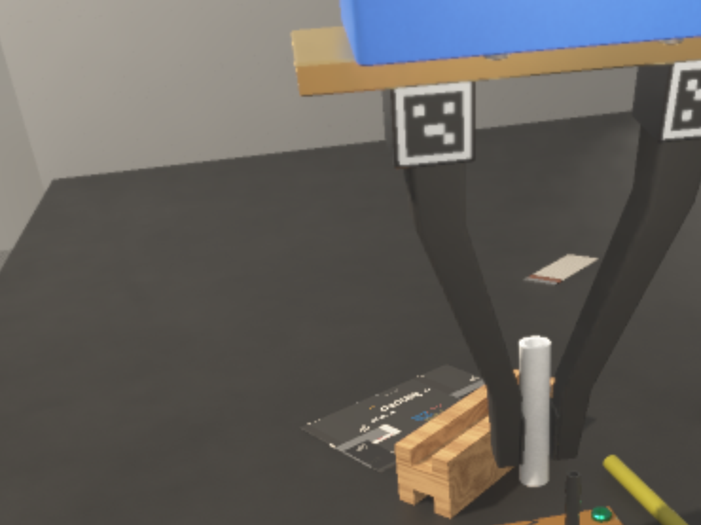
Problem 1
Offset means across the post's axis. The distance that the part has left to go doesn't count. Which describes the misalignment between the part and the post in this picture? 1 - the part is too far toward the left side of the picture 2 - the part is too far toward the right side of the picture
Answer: 1
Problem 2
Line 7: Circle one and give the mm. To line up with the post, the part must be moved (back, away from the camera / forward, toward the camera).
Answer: Back, away from the camera, 6.9 mm
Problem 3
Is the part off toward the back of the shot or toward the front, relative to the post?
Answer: Toward the front
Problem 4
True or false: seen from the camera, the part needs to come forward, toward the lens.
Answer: False
